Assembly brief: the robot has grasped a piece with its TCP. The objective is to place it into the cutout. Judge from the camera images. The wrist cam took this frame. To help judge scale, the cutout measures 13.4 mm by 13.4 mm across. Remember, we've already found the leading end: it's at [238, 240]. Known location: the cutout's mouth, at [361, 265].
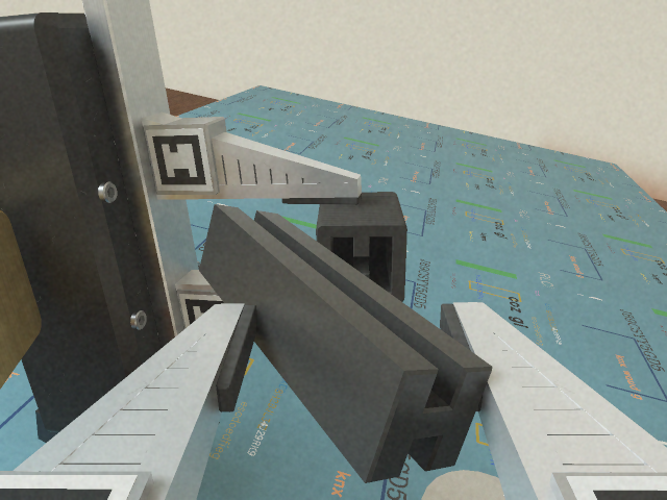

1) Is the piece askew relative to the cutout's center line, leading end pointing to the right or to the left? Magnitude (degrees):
31° left

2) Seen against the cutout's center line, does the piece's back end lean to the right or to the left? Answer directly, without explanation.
Right

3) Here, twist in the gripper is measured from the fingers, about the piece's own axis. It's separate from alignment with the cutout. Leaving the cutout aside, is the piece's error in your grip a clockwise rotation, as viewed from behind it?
Yes

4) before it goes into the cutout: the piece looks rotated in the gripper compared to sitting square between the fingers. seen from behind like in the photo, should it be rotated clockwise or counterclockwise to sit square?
counterclockwise

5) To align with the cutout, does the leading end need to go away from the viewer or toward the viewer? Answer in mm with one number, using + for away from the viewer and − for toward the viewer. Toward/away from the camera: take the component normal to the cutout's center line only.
6.2

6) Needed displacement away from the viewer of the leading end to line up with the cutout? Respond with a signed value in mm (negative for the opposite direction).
6.2

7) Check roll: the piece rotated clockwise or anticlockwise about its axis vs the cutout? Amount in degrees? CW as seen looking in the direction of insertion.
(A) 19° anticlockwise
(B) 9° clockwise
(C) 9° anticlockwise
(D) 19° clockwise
D

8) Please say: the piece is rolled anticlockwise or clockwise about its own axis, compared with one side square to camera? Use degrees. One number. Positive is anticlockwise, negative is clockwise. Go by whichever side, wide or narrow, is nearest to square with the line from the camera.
34
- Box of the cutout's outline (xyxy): [330, 237, 392, 292]
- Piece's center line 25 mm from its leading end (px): [296, 295]
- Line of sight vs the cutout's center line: 25°
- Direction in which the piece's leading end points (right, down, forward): [-0.50, -0.34, 0.79]
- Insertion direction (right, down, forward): [0.02, -0.39, 0.92]
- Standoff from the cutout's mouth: 12.3 mm
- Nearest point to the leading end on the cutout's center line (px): [363, 291]
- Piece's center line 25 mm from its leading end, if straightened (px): [206, 305]
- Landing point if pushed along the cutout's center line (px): [249, 218]
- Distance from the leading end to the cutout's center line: 26.4 mm
